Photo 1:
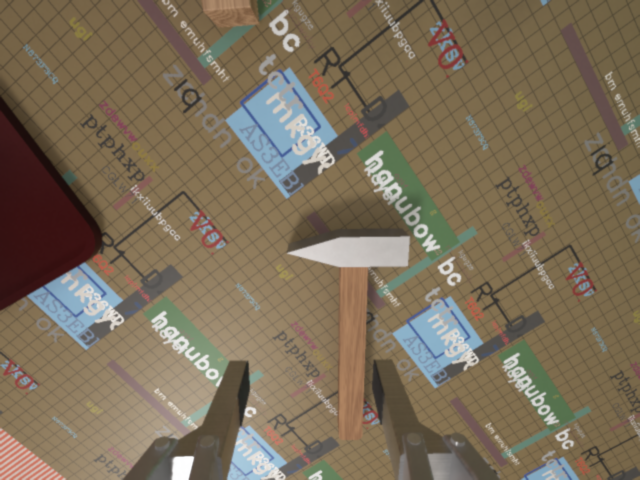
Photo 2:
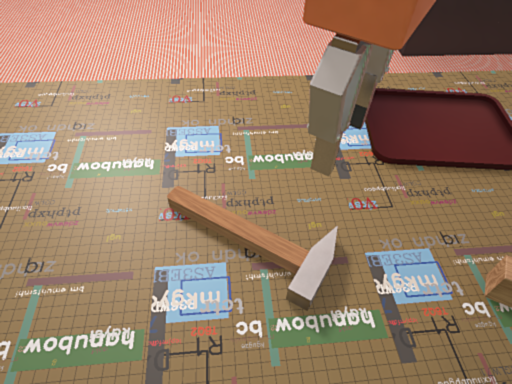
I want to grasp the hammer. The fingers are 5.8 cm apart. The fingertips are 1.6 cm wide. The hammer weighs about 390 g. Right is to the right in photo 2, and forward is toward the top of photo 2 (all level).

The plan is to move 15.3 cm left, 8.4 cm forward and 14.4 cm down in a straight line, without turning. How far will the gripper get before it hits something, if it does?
About 20.5 cm
